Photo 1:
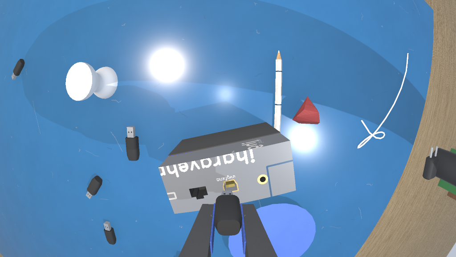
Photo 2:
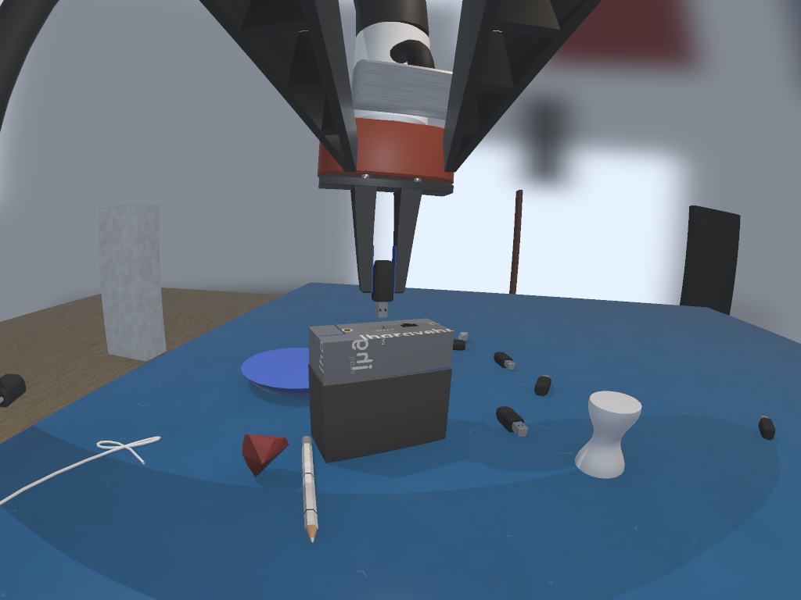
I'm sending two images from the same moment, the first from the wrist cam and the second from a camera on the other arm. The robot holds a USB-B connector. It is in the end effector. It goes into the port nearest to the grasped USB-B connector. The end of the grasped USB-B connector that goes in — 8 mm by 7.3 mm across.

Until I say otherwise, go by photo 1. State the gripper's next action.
Tilt the USB-B connector's back end 3° further from the camera, pivoting on its tip. Twist it 12° anticlockwise, as seen from its back end. Move the USB-B connector 2.3 mm to the right and 3.2 mm nearer to the camera. Then slide it straight in.
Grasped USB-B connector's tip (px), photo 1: [227, 195]
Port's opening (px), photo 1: [230, 186]
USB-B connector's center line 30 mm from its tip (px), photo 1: [228, 218]
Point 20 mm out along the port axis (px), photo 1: [231, 200]
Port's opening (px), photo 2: [379, 327]
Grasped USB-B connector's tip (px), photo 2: [381, 316]
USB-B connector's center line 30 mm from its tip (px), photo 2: [383, 273]
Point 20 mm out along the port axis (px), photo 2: [379, 299]
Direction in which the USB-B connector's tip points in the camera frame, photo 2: [-0.05, 0.97, 0.25]
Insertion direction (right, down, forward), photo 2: [-0.04, 0.98, 0.19]
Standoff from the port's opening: 7.1 mm
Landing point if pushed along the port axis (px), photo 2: [381, 326]
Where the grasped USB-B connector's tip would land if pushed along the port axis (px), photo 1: [227, 190]

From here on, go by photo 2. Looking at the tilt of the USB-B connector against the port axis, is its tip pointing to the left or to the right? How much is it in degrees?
0°
